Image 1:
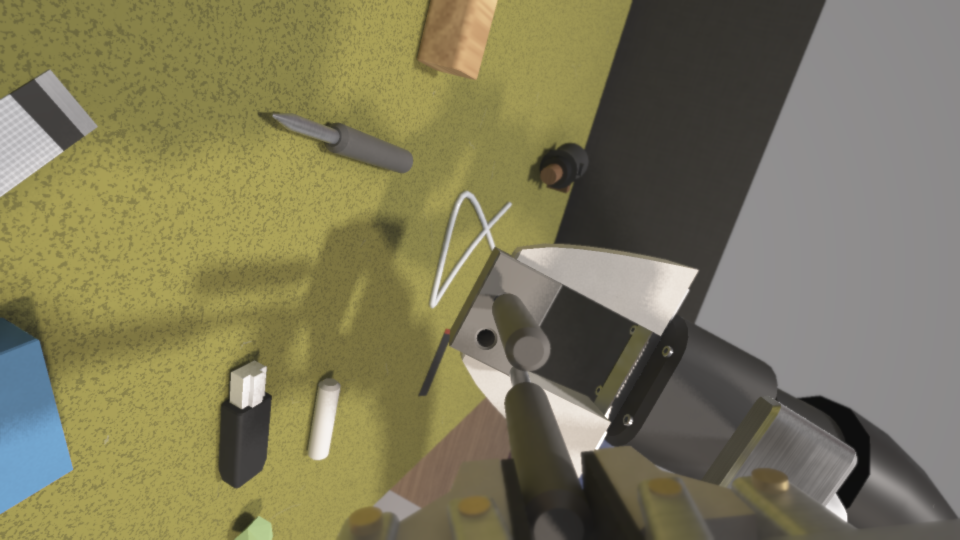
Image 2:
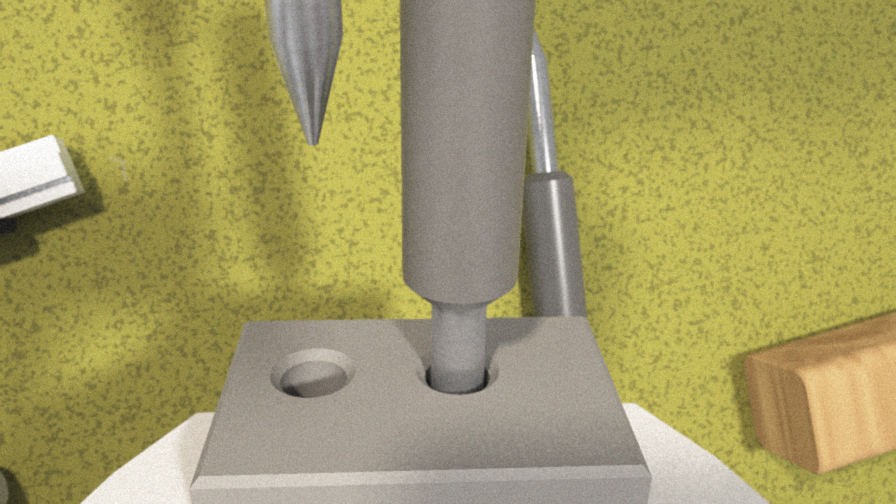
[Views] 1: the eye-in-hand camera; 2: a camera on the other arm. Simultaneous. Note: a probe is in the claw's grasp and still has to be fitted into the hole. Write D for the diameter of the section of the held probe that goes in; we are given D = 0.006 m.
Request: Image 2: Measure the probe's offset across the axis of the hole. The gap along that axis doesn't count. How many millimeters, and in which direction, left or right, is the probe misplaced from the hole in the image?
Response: 1.5 mm, right

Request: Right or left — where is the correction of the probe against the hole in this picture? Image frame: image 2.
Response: Left

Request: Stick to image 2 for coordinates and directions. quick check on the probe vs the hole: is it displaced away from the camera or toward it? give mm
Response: toward the camera, 9.0 mm

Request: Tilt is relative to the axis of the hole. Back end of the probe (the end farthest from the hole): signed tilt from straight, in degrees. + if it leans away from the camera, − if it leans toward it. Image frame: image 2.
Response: 2°

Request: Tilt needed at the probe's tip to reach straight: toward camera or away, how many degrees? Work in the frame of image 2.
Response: Away, 2°

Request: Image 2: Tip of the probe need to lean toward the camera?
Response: No
